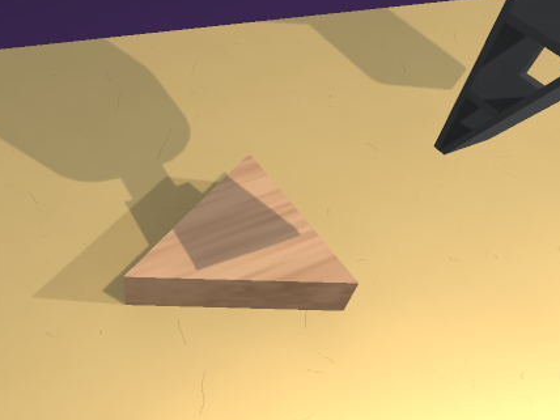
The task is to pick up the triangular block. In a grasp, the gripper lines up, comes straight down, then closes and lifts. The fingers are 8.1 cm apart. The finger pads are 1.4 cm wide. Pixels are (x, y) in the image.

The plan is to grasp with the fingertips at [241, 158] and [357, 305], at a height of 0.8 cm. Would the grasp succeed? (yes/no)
yes
